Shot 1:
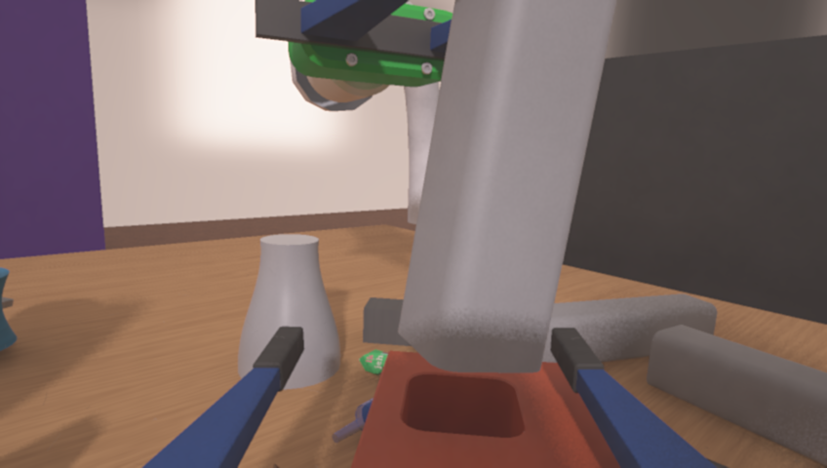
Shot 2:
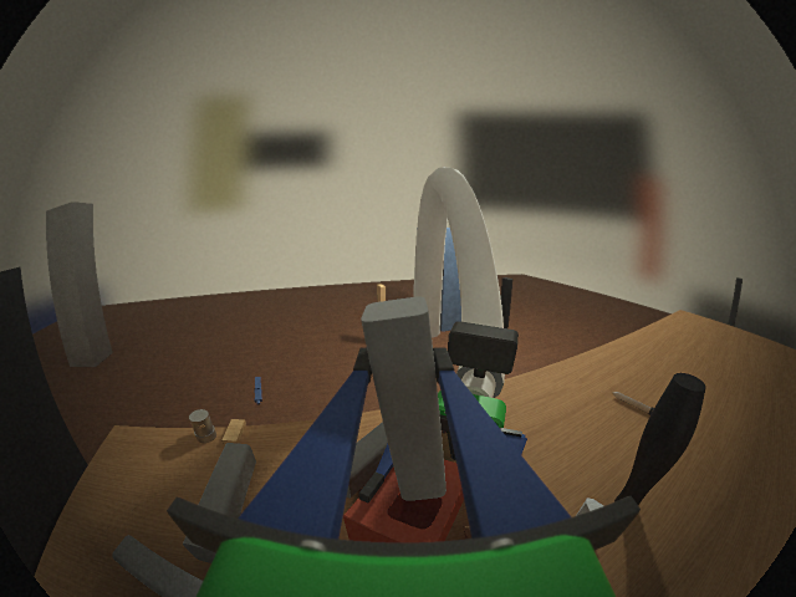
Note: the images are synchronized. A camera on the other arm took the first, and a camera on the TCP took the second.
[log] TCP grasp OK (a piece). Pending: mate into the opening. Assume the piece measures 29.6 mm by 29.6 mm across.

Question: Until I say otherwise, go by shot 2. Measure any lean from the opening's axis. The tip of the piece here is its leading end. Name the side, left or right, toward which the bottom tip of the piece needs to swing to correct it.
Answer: left

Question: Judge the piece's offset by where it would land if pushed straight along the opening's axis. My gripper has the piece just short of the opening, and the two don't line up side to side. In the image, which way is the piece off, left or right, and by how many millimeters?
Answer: Right, 4 mm

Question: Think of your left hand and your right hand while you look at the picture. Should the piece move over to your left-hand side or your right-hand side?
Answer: It should move over to the left-hand side.

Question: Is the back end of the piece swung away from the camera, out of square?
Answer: No

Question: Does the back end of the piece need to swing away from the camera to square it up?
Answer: Yes

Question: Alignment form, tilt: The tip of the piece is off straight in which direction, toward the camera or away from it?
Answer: The tip is off straight by 2° away from the camera.

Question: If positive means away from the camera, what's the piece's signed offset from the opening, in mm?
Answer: +8 mm

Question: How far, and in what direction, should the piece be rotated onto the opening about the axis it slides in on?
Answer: 26 degrees clockwise
